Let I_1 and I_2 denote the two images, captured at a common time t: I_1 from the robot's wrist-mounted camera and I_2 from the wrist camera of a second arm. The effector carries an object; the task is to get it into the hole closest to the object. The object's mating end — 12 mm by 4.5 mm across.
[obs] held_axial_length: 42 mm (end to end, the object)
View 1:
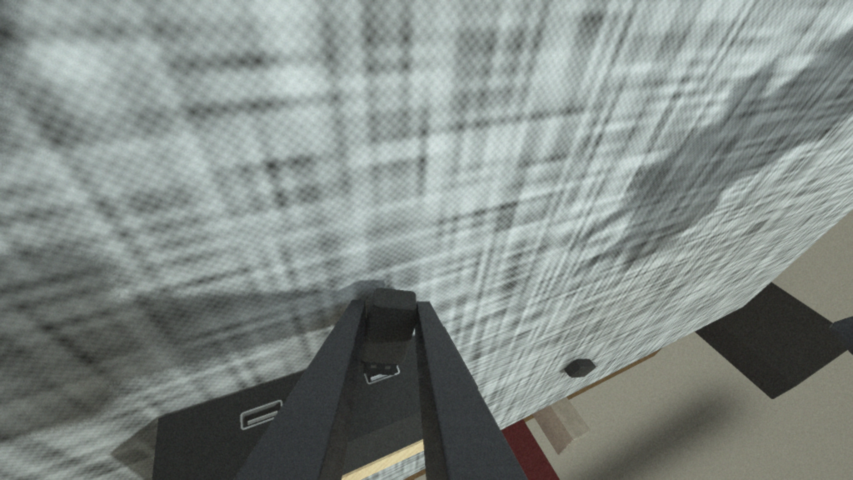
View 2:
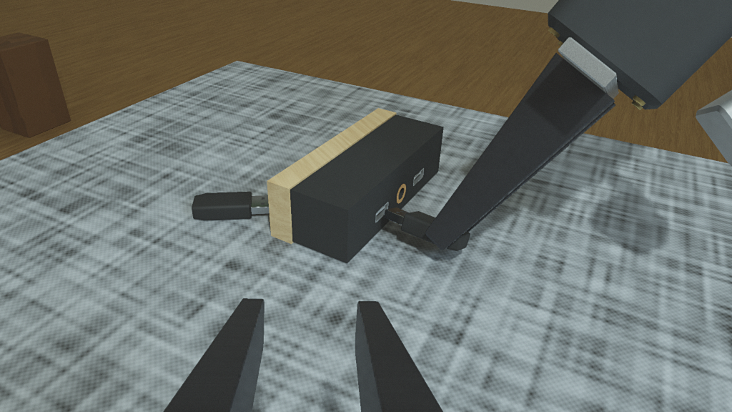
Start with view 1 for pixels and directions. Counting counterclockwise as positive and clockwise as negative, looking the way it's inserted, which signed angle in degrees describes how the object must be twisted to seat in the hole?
22°

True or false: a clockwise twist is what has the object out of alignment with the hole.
True

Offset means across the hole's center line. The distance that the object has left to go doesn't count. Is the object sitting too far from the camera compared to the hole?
No

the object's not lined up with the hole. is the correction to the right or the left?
to the right

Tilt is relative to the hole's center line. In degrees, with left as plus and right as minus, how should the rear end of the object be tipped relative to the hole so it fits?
+5°
